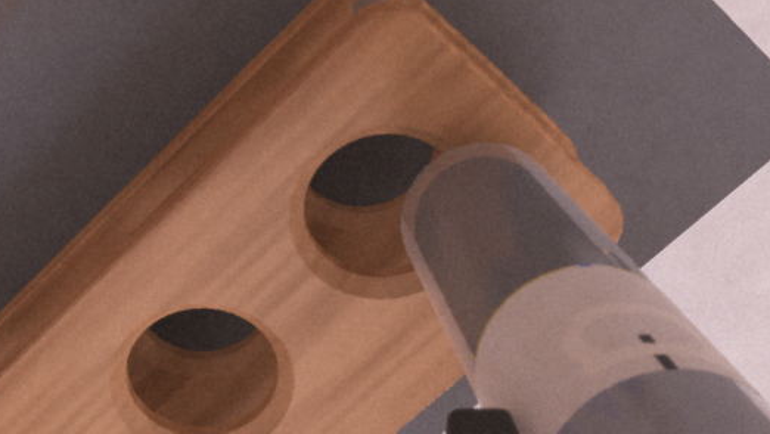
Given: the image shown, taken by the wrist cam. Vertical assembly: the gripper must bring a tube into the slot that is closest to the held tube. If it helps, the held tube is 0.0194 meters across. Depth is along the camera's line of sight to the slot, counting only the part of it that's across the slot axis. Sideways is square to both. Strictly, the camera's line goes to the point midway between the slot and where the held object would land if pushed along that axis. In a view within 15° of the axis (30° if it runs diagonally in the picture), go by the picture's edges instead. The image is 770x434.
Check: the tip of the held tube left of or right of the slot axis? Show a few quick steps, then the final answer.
Leading end at (478, 215), slot at (386, 215)
Gap along the axis ≈ 3.8 mm
Pushed straight in, it lands at (470, 200)
Its miss has a component of 83.4 px right
Scale that way ≈ 8.04 px/mm
Offset = 83.4 / 8.04 = 10.4 mm
So: Right
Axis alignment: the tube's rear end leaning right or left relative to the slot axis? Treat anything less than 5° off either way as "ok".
ok
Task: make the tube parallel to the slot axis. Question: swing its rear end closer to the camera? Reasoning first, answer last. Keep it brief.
Leading end at (478, 215)
30 mm back along its center line: (567, 344)
If it were straight, that would be at (557, 377)
The difference has a component of 26.3 px closer to the camera
At about 8.86 px/mm, that's 26.3 / 8.86 = 3.0 mm
Its rear end leans asin(3.0 / 30) = 6° that way, so its leading end points farther from the camera
So: No
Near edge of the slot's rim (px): (357, 146)
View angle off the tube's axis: 28°
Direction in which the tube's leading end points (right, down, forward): [-0.03, -0.20, 0.98]
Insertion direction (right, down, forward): [-0.01, -0.31, 0.95]
